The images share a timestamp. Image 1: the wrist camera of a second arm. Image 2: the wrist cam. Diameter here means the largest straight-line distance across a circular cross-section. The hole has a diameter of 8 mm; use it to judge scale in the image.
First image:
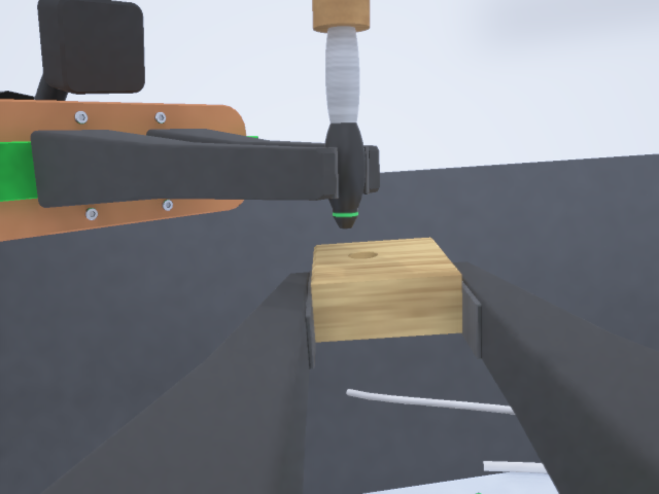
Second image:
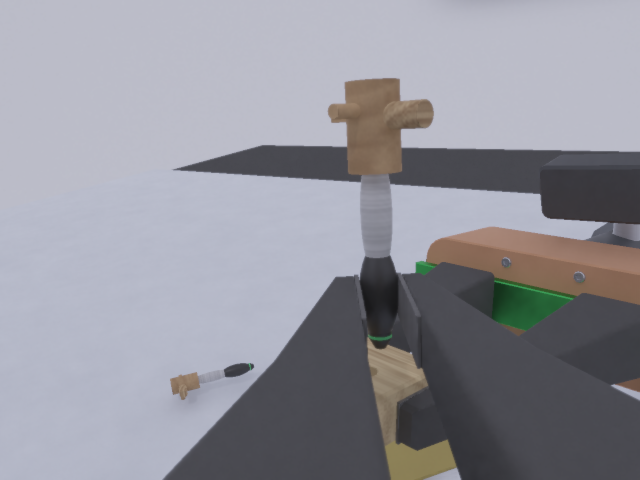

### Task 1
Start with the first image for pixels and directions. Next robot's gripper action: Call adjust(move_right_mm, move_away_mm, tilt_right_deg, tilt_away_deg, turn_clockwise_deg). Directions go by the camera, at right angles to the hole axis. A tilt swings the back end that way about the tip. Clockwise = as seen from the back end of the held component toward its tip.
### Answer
adjust(4.3, 2.0, -2, -3, 0)
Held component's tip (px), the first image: (345, 227)
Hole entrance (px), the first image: (362, 255)
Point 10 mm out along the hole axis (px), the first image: (360, 220)
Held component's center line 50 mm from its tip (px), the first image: (341, 34)
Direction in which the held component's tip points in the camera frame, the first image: [0.03, 0.98, 0.19]
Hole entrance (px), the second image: (364, 370)
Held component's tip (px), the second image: (380, 346)
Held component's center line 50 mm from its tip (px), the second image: (375, 177)
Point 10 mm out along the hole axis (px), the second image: (365, 339)
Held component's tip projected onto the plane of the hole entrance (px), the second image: (379, 373)
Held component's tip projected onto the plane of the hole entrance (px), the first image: (347, 257)
